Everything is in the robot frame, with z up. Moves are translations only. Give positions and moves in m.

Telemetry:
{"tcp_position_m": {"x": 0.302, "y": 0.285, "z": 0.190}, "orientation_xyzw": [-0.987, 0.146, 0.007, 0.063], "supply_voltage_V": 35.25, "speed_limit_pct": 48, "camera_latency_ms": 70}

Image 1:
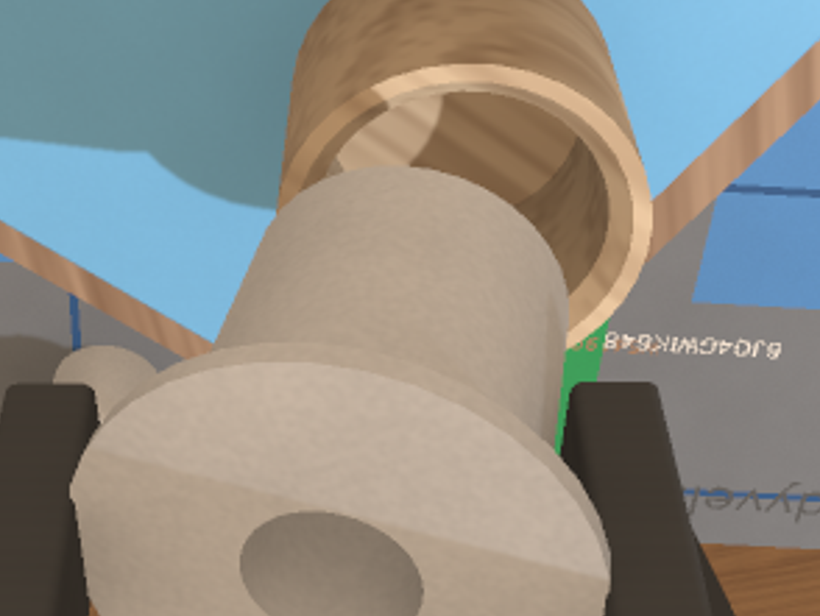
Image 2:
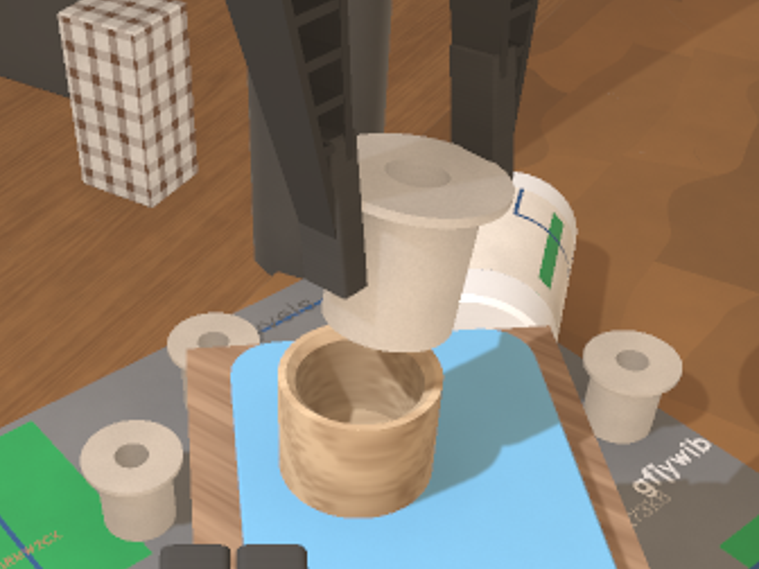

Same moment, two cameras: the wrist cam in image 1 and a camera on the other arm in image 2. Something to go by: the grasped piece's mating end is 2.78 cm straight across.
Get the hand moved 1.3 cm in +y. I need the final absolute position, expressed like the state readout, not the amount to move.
{"x": 0.302, "y": 0.298, "z": 0.190}
